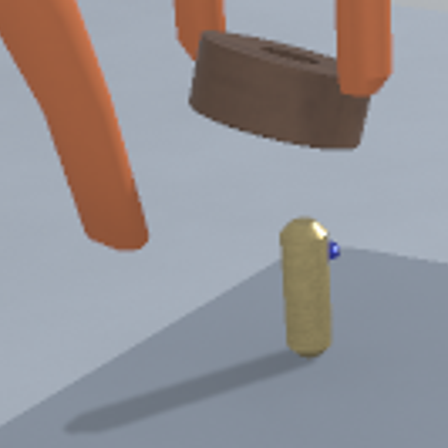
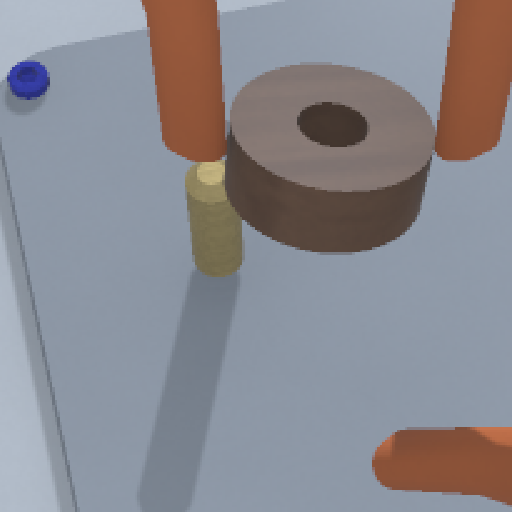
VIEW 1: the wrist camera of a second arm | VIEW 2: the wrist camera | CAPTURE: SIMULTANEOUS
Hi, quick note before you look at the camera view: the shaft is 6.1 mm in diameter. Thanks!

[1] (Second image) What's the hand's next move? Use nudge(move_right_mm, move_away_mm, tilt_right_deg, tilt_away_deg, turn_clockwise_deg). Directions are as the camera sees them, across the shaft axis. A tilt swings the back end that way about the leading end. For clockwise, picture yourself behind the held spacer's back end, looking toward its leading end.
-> nudge(-11.2, 15.0, -7, -15, 0)
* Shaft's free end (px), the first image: (303, 221)
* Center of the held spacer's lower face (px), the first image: (274, 125)
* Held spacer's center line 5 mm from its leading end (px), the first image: (284, 78)
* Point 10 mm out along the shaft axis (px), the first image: (298, 141)
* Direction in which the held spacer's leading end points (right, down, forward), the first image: [-0.24, 0.88, 0.41]
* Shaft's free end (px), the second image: (211, 172)
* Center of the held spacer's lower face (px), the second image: (322, 189)
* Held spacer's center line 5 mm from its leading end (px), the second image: (329, 146)
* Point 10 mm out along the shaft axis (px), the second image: (206, 113)
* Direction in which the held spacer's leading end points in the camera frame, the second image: [-0.10, 0.64, 0.76]
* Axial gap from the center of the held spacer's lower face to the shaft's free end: 17.0 mm
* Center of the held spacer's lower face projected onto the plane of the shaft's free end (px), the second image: (319, 285)
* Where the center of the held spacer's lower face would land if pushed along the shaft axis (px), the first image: (284, 275)
